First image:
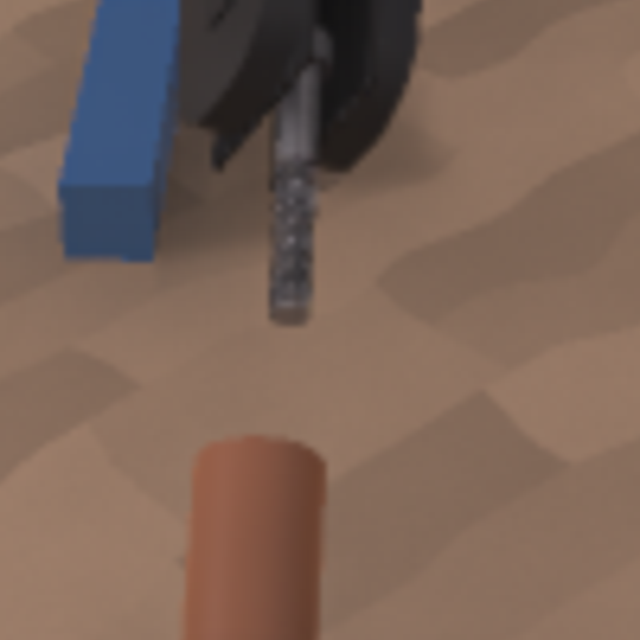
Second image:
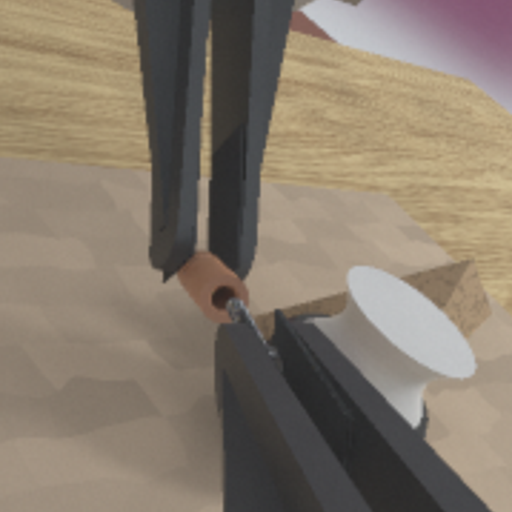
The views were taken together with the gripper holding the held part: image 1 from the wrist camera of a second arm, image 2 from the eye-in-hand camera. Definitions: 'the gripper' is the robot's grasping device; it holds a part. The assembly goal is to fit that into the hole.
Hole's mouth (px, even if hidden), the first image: [259, 464]
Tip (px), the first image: [289, 315]
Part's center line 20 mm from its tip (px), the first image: [299, 91]
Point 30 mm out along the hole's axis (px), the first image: [282, 90]
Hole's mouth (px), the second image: [224, 299]
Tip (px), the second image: [234, 306]
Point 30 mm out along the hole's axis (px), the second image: [271, 350]
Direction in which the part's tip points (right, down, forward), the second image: [-0.02, -0.32, 0.95]
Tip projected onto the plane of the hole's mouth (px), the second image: [220, 291]
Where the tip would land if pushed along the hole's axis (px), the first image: [281, 459]

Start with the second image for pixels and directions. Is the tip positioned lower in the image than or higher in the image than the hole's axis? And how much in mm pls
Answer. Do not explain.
Higher, 1.5 mm

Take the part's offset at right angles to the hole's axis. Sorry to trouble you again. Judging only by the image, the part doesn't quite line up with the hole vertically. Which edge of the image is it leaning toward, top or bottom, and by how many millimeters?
Top, 1.5 mm

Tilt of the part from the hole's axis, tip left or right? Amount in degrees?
Unclear from this view: somewhere between 22° left and 14° right. A closer look or another angle would help.

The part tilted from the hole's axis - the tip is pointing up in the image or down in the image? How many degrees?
Can't tell exactly from this view: somewhere between 18° up and 19° down. A closer look or another angle would help.

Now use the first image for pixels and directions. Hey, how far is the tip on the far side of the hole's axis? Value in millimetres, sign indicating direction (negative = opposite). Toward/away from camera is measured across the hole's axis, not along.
-1.0

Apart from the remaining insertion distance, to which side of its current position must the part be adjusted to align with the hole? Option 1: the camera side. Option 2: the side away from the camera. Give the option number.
2
